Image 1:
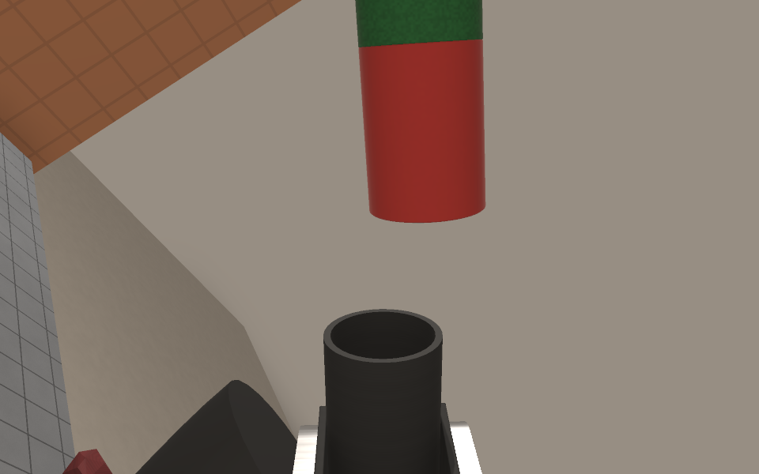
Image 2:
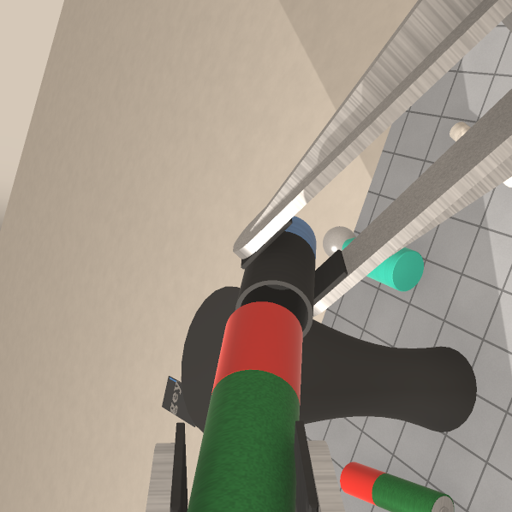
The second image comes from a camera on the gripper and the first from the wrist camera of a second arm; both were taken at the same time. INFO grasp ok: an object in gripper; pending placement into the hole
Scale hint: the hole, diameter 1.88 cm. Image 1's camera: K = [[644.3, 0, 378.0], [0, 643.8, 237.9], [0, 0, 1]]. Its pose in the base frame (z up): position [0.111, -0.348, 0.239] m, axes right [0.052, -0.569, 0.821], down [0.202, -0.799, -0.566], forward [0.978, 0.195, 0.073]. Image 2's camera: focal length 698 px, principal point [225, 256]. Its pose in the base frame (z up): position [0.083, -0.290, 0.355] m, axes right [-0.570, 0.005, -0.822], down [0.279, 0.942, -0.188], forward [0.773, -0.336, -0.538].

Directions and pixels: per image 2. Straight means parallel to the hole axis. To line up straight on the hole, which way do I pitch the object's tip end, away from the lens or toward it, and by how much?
Away from the lens, 3°
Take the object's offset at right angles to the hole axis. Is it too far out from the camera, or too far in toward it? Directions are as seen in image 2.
Too far in toward the camera, 9.2 mm.
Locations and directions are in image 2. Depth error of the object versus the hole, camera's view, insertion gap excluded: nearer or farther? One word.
nearer
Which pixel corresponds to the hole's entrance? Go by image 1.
[382, 333]
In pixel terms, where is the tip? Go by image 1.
[427, 209]
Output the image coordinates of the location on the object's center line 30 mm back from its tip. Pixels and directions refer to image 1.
[418, 9]
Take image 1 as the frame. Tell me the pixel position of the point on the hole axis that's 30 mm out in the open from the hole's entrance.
[381, 168]
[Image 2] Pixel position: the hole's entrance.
[273, 314]
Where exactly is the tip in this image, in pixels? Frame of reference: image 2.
[263, 333]
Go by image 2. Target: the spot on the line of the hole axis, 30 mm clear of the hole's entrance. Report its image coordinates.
[264, 379]
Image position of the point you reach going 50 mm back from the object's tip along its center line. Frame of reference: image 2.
[243, 500]
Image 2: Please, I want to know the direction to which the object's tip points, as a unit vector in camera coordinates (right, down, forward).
[0.12, -0.49, 0.87]
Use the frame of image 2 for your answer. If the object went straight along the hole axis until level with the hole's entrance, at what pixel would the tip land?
[271, 284]
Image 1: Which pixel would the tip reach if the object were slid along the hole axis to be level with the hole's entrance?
[424, 349]
